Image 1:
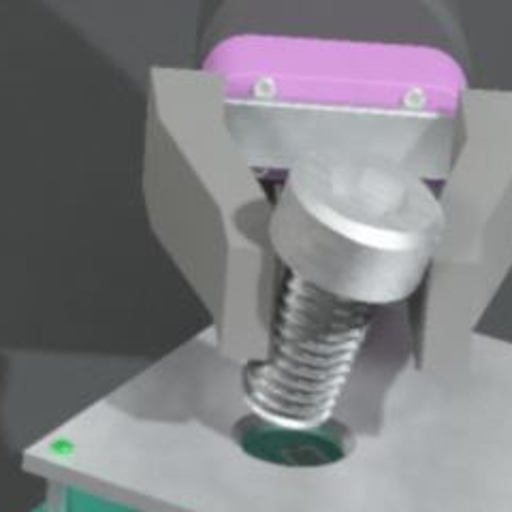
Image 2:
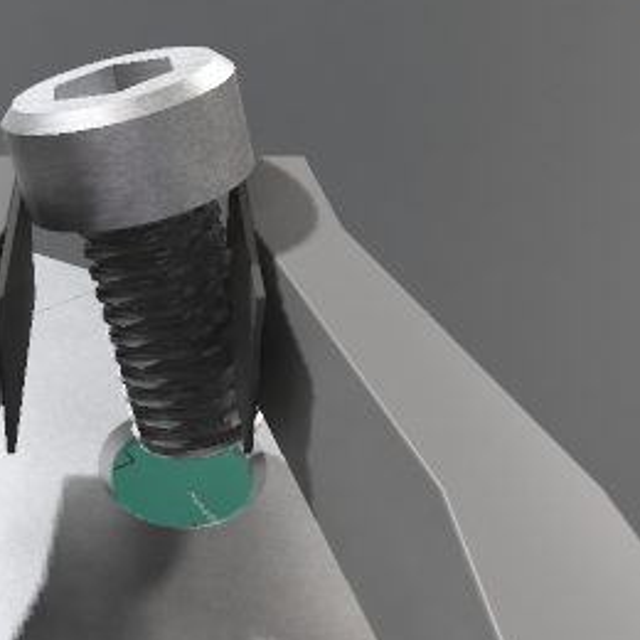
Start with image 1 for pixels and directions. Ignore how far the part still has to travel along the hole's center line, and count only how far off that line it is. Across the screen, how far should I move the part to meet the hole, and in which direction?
2.5 mm to the right

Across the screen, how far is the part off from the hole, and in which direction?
2.5 mm to the left

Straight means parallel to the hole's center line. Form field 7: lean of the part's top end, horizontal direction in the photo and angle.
Right, 14°

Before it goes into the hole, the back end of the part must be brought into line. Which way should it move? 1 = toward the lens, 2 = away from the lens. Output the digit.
2

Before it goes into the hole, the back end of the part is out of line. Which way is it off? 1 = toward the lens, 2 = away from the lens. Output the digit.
1
